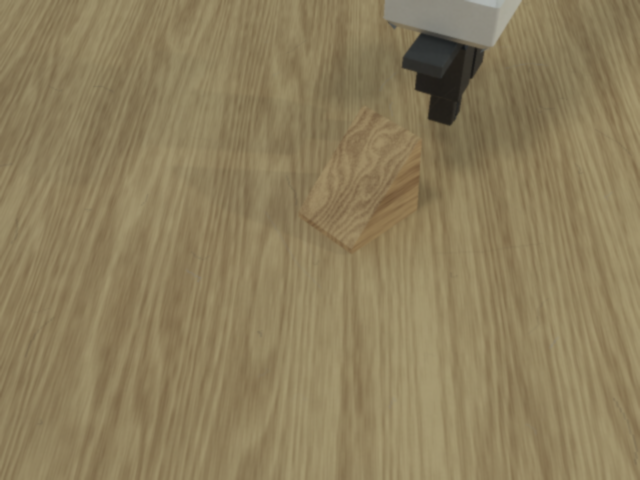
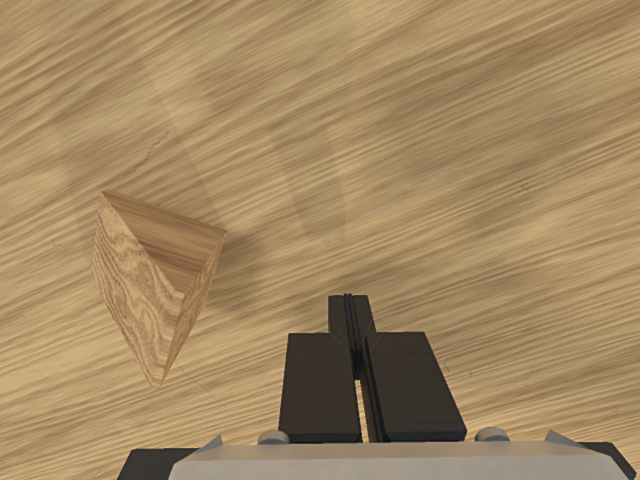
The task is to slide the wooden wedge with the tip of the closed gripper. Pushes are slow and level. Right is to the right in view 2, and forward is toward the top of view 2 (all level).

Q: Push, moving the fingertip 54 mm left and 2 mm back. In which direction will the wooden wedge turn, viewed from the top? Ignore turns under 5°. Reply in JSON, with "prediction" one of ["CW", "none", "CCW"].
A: {"prediction": "CW"}
